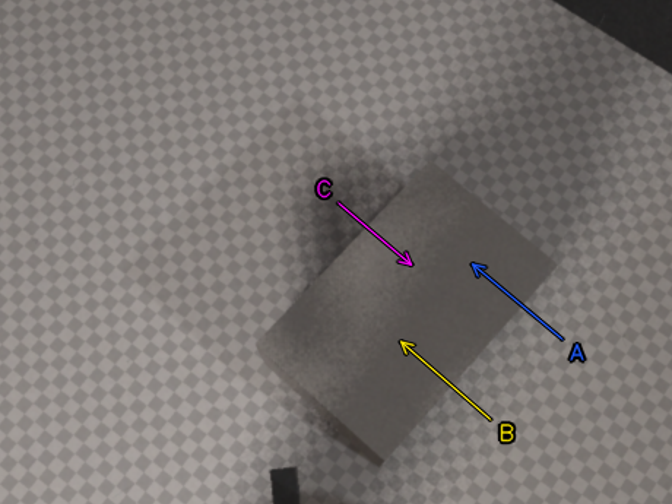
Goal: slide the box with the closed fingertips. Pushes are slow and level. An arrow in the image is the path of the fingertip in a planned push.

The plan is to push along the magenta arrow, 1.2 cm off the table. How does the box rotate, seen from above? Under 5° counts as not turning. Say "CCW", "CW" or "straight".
CW
